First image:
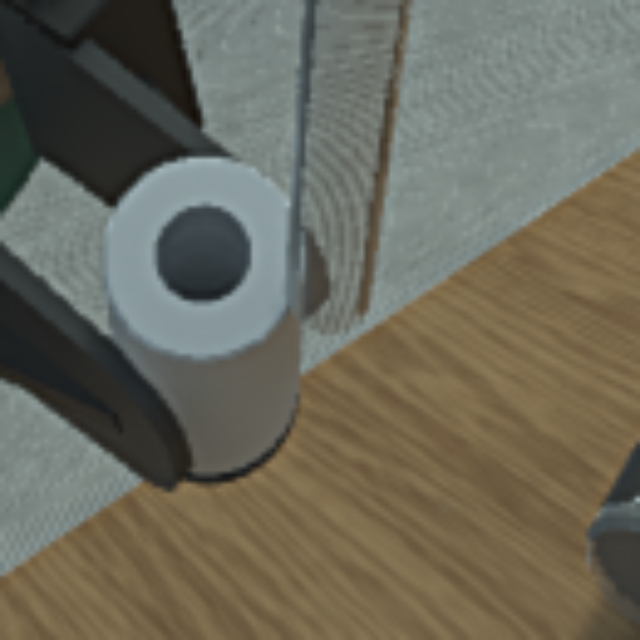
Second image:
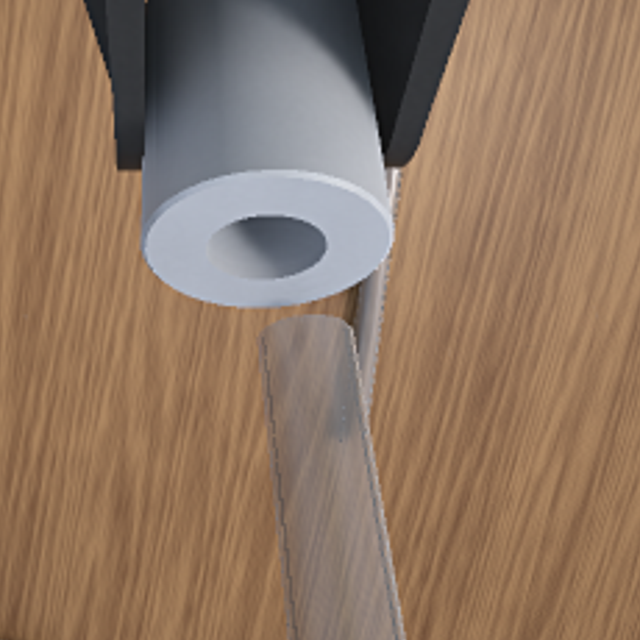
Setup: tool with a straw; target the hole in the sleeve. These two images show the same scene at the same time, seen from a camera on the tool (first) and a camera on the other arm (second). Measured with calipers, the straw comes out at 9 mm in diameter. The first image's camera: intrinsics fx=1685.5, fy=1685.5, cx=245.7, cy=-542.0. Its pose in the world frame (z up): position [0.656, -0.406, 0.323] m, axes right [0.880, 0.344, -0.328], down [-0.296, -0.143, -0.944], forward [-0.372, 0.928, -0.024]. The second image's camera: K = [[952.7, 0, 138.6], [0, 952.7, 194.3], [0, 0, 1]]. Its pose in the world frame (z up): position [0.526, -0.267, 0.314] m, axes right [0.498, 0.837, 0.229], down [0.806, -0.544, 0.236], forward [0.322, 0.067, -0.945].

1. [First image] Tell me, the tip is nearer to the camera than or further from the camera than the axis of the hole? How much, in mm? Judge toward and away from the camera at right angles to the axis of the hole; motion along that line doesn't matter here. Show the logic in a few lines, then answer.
The first image: tip at (327, 289), hole at (203, 253)
The second image: tip at (304, 337), hole at (266, 249)
Let g be the gap along the axis, d the offset away from the first image's camera, and s the offset to the right in the first image
s ≈ 12.9 mm
In the first image it looks -4.2 mm out along the axis: 0.41 g + 0.91 d - 0.07 s = -4.2
In the second image it looks 8.5 mm out along the axis: 0.85 g - 0.28 d + 0.45 s = 8.5
Solving: g = 1.7 mm, d = -4.4 mm
Answer: Nearer, 4.4 mm

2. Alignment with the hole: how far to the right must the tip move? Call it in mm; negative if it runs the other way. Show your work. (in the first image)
Tip at (327, 289), hole at (203, 253)
Gap along the axis ≈ 1.7 mm
Pushed straight in, it lands at (327, 296)
Its miss has a component of 124.1 px to the right
Scale that way ≈ 9.62 px/mm
Offset = 124.1 / 9.62 = 12.9 mm
Answer: -12.9

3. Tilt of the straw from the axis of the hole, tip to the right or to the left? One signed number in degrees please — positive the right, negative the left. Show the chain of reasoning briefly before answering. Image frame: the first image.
Tip at (327, 289)
30 mm back along its center line: (343, 134)
If it were straight, that would be at (335, 143)
The difference has a component of 8.5 px to the right
At about 11.0 px/mm, that's 8.5 / 11.0 = 0.8 mm
Its rear end leans asin(0.8 / 30) = 2° that way, so its tip points to the left
Answer: -2

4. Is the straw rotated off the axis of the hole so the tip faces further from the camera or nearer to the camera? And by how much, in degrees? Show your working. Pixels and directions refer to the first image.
Tip at (327, 289)
30 mm back along its center line: (343, 134)
If it were straight, that would be at (335, 143)
The difference has a component of 9.4 px further from the camera
At about 10.52 px/mm, that's 9.4 / 10.52 = 0.9 mm
Its rear end leans asin(0.9 / 30) = 2° that way, so its tip points nearer to the camera
Answer: Nearer, 2°

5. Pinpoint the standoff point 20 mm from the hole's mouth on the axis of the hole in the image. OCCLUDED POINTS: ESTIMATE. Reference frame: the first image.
(198, 159)

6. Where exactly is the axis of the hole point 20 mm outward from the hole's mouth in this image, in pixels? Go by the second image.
(282, 481)

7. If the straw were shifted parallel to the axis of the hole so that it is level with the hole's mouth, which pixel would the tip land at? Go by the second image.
(303, 320)

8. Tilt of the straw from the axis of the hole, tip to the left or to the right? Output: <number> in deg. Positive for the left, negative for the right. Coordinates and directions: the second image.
2
